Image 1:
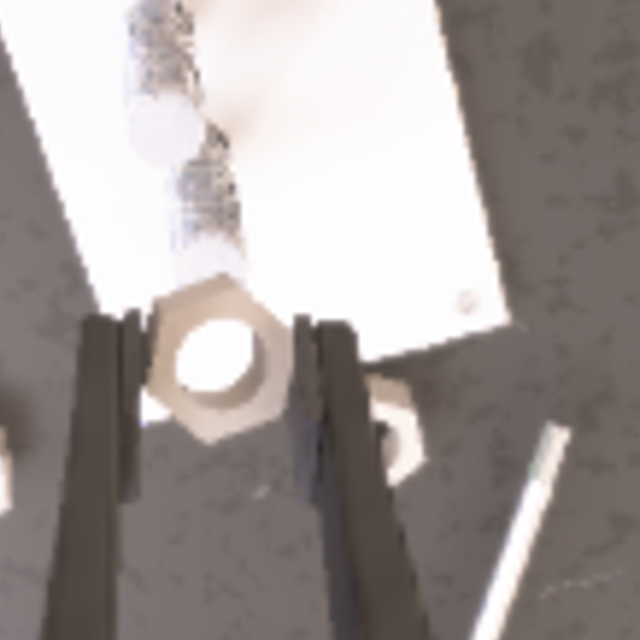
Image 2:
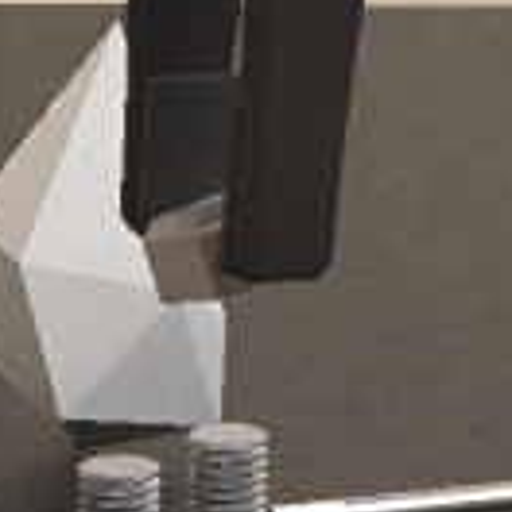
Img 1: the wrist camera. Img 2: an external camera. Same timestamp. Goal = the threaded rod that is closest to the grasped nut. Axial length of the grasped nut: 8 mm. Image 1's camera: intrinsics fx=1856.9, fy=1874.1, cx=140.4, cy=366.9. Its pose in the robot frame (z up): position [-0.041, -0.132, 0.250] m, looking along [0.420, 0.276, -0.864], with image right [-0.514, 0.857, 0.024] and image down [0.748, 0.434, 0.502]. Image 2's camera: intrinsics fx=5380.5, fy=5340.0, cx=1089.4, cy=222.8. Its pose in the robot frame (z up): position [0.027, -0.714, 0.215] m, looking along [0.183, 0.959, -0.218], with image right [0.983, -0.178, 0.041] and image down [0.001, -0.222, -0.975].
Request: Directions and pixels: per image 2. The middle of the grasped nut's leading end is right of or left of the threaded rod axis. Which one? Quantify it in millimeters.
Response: right, 0.4 mm
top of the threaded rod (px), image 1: [210, 271]
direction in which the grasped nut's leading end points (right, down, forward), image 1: [-0.15, -0.25, 0.96]
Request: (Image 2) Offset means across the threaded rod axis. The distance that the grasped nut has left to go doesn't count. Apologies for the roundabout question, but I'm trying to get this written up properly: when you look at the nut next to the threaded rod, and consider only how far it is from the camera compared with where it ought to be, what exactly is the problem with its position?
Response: It's too close to the camera
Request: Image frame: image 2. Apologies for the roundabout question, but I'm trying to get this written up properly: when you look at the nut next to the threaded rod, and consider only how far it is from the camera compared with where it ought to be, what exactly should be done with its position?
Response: Move it farther from the camera
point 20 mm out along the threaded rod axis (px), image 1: [220, 350]
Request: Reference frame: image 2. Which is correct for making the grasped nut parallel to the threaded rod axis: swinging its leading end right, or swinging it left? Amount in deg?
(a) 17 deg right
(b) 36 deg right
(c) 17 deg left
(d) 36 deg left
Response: c
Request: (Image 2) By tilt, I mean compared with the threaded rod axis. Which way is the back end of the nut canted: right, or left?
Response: It's canted left.
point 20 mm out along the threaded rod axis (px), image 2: [227, 276]
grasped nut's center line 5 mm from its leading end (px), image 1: [217, 357]
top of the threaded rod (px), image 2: [226, 432]
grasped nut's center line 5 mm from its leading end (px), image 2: [219, 240]
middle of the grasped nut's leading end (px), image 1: [209, 347]
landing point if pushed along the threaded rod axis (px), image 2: [230, 435]
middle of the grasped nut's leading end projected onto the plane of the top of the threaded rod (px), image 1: [200, 268]
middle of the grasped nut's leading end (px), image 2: [231, 278]
